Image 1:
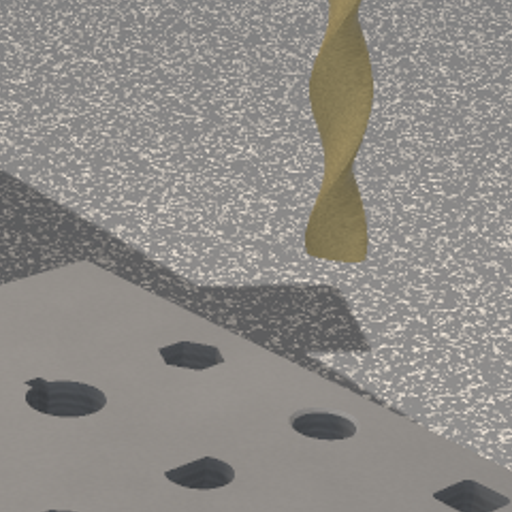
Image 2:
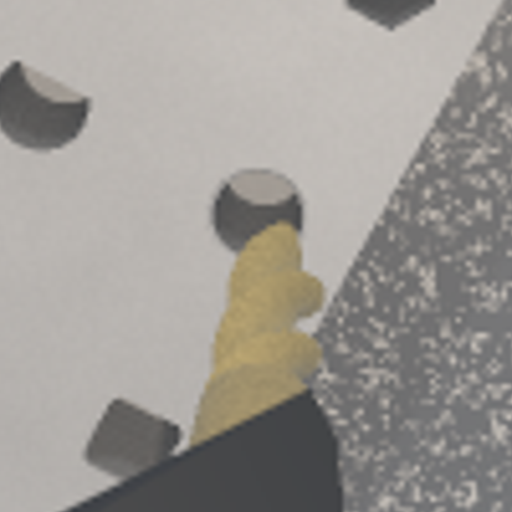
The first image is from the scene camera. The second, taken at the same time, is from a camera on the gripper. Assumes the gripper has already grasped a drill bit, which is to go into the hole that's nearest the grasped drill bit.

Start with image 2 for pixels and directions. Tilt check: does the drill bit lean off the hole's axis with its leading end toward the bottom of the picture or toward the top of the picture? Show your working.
Leading end at [280, 268]
30 mm back along its center line: [269, 342]
If it were straight, that would be at [271, 363]
The difference has a component of 20.2 px toward the top of the picture
At about 11.54 px/mm, that's 20.2 / 11.54 = 1.8 mm
Its back end leans asin(1.8 / 30) = 3° that way, so its leading end points toward the bottom of the picture
Final answer: down
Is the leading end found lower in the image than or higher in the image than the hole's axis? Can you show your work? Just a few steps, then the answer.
Leading end at [280, 268], hole at [257, 217]
Gap along the axis ≈ 25.1 mm
Pushed straight in, it lands at [286, 204]
Its miss has a component of 13.7 px toward the top of the picture
Scale that way ≈ 9.4 px/mm
Offset = 13.7 / 9.4 = 1.5 mm
Final answer: higher
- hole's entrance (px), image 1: [324, 423]
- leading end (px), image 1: [335, 255]
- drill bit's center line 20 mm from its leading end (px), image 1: [339, 122]
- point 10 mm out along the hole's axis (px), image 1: [330, 361]
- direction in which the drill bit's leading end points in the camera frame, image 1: [-0.02, 0.92, 0.39]
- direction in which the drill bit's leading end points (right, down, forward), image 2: [0.02, -0.23, 0.97]
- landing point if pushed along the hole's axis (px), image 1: [320, 413]
